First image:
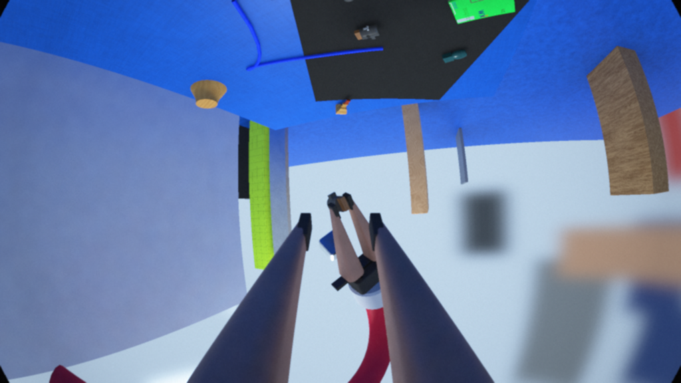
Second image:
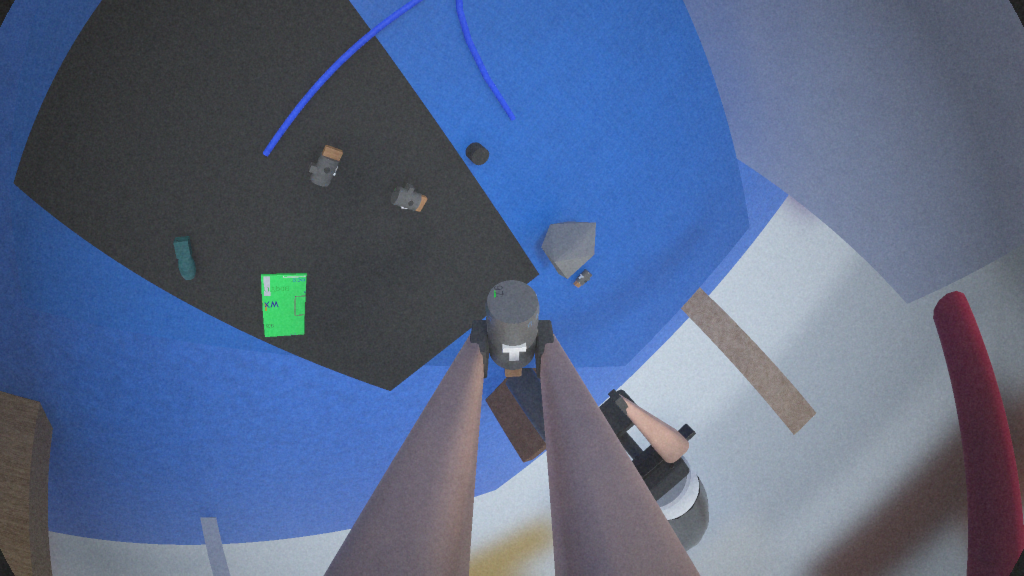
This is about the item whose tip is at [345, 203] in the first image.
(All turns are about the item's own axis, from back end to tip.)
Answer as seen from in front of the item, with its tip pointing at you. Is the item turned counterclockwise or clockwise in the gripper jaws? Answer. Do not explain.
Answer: Clockwise
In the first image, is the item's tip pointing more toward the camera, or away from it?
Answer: Toward
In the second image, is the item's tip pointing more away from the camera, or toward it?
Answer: Away
